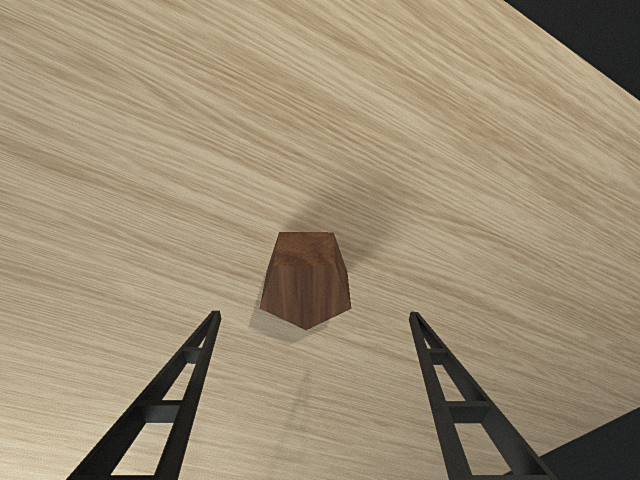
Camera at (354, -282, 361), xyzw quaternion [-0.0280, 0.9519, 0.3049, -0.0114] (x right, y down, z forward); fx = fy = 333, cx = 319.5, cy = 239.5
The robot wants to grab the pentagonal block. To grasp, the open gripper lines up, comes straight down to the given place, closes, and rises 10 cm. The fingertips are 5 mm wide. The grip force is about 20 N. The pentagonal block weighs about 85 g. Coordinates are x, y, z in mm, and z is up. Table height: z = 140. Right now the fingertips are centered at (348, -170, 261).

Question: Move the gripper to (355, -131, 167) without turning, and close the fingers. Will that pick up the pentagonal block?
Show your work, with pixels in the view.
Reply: Open fingertips: (248, 252) and (361, 253)
Their height above the table: 27 mm
Way in: clear.
The fingers overlap it by 16 mm from their tips.
Width at the pads: 45 mm
Once gripped, the pads press on it about 20° from head-on.
Weight: about 85 g
Center of mass: (306, 278), 30 mm horizontally from the middle of where it's gripped
The pads can hold that.
Answer: Yes.

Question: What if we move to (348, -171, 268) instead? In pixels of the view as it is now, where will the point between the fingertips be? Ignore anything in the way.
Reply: (315, 327)
